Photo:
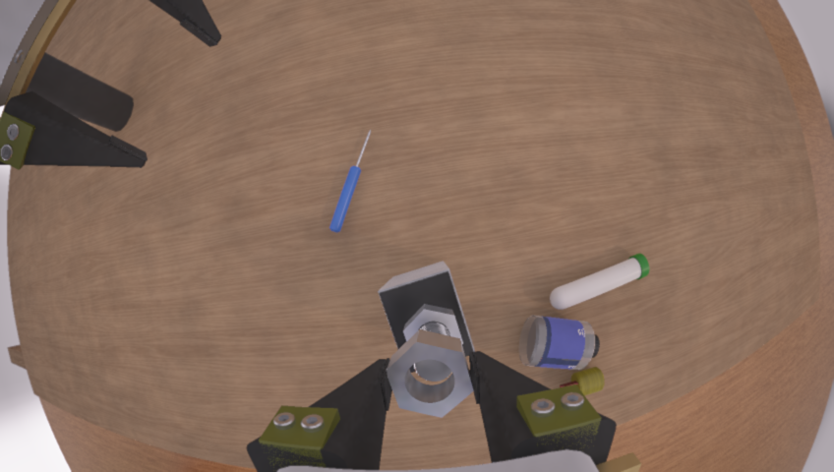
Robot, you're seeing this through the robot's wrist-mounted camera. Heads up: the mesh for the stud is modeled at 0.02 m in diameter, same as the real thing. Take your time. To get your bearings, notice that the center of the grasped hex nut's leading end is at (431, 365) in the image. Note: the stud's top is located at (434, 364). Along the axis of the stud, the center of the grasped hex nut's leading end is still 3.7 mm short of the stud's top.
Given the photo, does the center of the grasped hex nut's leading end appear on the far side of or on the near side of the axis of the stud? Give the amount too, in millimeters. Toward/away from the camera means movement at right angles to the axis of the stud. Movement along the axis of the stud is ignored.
Near side, 1 mm
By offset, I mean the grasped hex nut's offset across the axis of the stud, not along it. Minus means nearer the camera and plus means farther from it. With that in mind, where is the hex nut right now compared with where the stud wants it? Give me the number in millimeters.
-1 mm
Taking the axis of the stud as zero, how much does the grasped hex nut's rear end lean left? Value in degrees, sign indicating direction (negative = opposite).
3
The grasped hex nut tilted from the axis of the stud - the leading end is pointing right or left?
Right
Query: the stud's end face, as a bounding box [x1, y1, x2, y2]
[415, 346, 453, 381]
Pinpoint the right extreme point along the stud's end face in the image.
(453, 363)
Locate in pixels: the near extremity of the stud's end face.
(433, 346)
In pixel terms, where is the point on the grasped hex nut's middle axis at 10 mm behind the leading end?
(430, 374)
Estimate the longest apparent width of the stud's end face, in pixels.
39 px
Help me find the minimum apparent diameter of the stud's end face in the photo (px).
35 px
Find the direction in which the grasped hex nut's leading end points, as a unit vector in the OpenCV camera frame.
[0.08, -0.02, 1.00]
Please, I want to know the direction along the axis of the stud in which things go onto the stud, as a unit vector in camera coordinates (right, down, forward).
[0.04, 0.02, 1.00]
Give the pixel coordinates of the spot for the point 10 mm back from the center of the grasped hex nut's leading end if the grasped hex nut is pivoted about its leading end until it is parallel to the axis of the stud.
(431, 373)
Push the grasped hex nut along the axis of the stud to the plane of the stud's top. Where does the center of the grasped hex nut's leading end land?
(431, 362)
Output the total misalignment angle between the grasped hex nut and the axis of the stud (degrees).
3°
